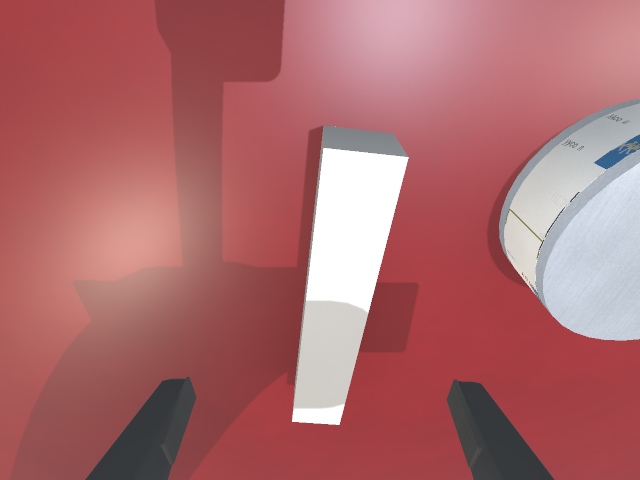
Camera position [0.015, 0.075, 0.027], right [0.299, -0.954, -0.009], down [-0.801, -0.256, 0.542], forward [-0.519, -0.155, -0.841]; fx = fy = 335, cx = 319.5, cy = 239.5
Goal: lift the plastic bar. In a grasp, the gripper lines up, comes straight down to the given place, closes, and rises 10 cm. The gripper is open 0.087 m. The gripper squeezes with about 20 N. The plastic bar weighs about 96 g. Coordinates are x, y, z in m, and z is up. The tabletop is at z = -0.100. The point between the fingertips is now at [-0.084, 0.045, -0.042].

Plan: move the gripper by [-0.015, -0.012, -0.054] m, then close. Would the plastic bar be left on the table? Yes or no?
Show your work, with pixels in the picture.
Open fingertips: [249, 310] and [422, 312]
Their height above the table: 0.004 m
Way in: clear.
The fingers overlap it by 0.023 m from their tips.
Width at the pads: 0.027 m
Once gripped, the pads press on it about 5° from head-on.
Weight: about 96 g
Center of mass: [333, 304], 0.014 m horizontally from the middle of where it's gripped
The pads can hold that.
Answer: No

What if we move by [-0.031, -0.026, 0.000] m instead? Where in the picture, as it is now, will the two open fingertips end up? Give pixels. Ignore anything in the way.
[250, 443] and [468, 445]

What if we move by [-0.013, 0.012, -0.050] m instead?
[198, 303] and [379, 304]

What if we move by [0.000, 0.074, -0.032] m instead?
[28, 275] and [252, 277]

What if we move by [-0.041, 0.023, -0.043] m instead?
[166, 347] and [339, 348]

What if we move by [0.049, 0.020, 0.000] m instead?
[132, 261] and [474, 263]

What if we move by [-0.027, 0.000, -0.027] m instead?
[206, 366] and [400, 368]

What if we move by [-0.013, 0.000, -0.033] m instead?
[214, 337] and [410, 338]
